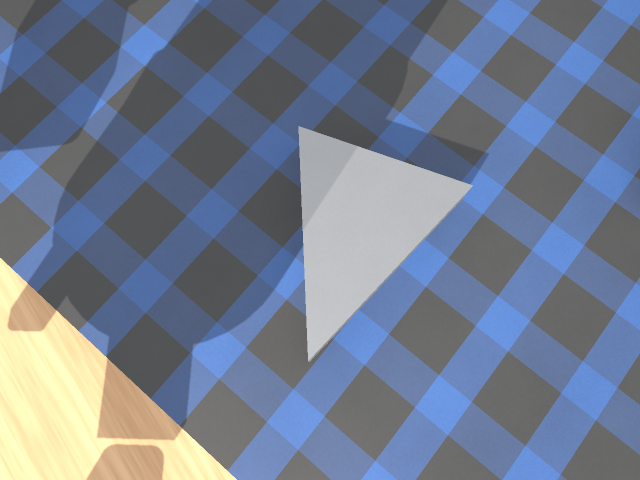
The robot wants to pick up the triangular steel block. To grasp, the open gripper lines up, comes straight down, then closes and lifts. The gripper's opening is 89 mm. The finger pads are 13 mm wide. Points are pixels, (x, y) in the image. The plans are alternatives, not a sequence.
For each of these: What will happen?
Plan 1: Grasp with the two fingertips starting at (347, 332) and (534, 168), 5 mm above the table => A finger hits the triangular steel block on the way in.
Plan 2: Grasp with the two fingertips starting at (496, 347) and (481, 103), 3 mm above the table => The fingers miss it, and close on air.
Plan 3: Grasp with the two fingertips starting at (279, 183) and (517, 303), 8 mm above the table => It's held firmly, and lifts cleanly.
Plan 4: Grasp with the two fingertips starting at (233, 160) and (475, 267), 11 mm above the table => It's held firmly, and lifts cleanly.
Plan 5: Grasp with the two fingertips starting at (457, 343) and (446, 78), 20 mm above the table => The fingers miss it, and close on air.
